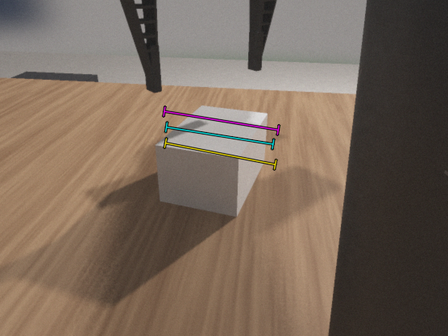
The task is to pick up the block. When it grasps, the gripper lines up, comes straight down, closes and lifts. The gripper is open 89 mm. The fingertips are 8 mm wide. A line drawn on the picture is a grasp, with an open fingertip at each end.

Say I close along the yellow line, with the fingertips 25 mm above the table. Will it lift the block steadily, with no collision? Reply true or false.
true
